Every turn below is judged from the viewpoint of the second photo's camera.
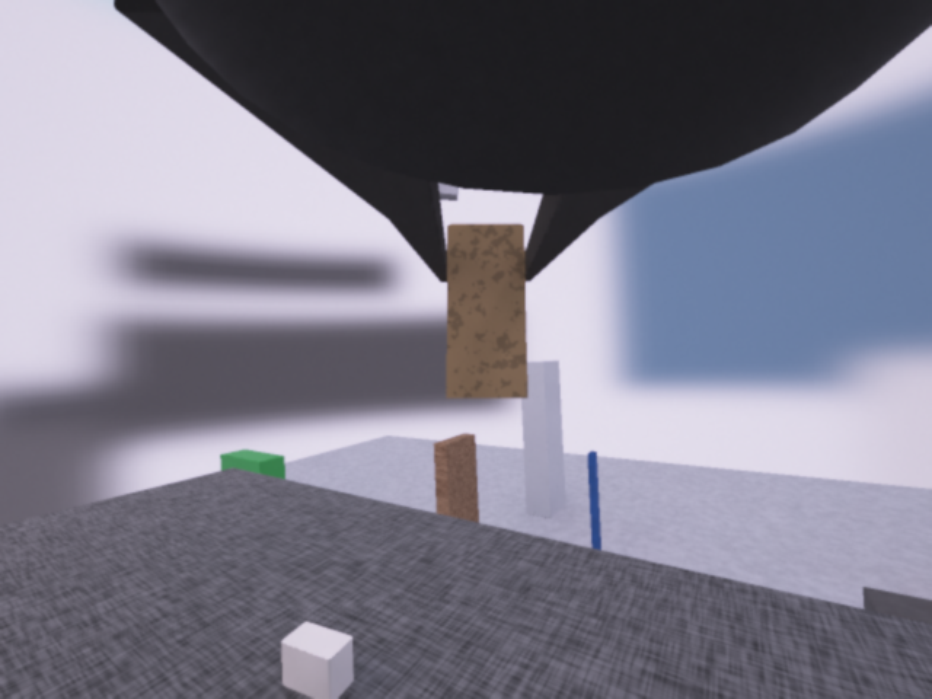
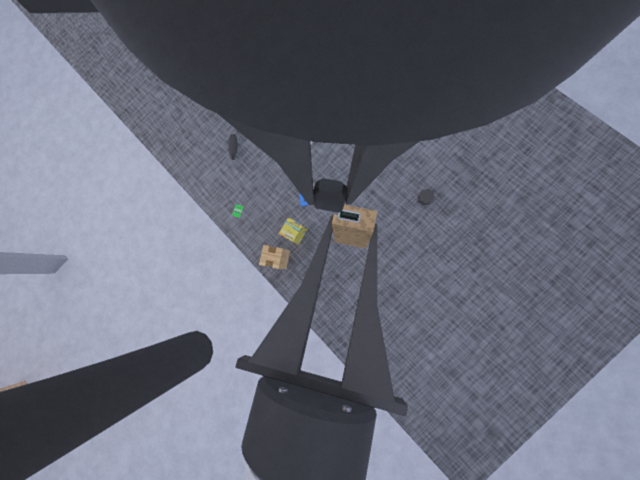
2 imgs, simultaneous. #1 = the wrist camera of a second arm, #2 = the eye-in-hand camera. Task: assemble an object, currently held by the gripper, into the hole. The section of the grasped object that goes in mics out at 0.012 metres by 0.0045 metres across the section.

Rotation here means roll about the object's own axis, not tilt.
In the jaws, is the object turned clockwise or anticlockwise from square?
clockwise
